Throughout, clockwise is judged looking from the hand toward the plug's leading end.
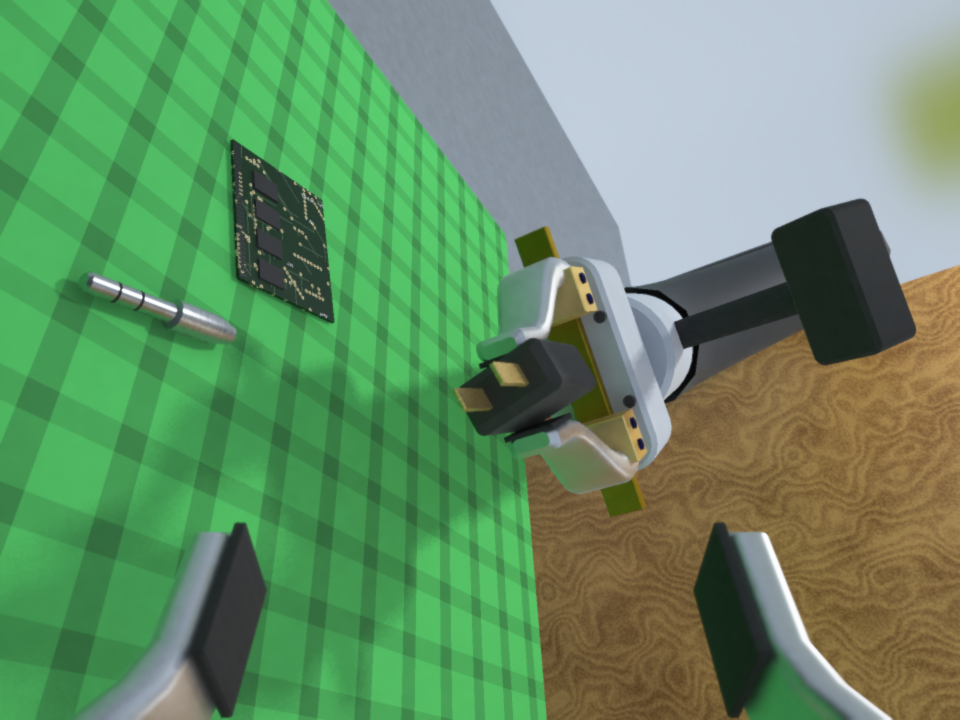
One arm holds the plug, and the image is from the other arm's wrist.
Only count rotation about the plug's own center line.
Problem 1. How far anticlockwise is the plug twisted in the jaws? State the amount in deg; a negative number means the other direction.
-14
